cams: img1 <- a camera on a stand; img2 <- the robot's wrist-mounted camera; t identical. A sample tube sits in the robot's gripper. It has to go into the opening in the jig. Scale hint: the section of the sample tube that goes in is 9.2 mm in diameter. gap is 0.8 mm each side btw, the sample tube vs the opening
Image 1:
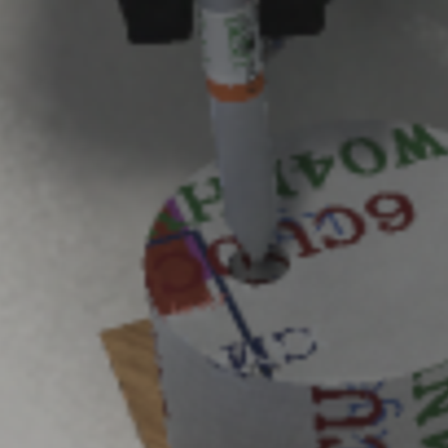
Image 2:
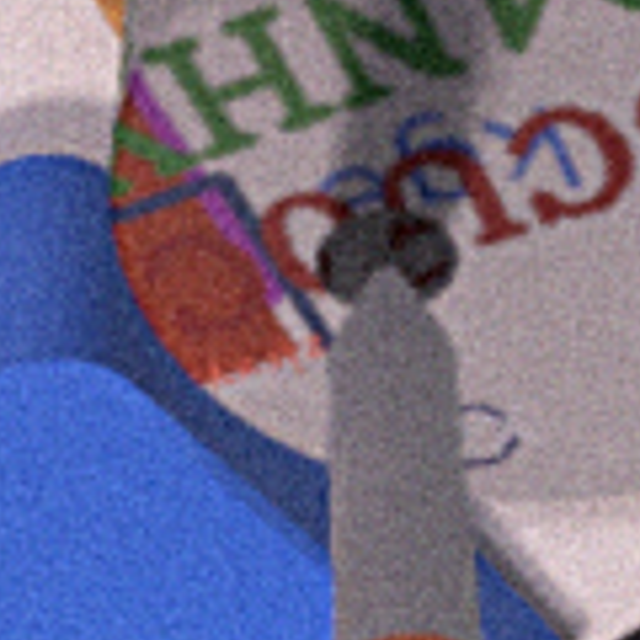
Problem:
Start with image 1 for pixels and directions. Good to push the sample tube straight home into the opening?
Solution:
Yes. It's lined up and straight, so guide it straight in.

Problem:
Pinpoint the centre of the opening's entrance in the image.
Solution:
[258, 264]

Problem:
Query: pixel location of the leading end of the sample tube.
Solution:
[257, 256]

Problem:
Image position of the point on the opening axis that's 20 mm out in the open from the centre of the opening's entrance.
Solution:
[247, 170]

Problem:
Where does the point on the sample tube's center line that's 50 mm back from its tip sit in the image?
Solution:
[227, 13]

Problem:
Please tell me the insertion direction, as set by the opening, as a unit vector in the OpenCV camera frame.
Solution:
[0.12, 0.83, 0.55]

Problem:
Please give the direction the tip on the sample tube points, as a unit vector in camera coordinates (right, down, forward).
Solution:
[0.12, 0.83, 0.54]

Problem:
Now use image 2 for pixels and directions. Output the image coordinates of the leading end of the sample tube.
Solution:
[386, 279]

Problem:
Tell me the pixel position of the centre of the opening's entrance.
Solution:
[386, 262]

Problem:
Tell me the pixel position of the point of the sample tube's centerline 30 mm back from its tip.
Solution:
[405, 604]

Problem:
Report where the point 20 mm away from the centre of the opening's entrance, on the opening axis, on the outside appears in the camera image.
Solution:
[399, 464]

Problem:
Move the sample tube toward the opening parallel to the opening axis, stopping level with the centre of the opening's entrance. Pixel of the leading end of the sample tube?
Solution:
[385, 262]

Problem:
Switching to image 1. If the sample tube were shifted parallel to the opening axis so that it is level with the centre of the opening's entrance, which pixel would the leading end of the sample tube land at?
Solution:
[258, 264]
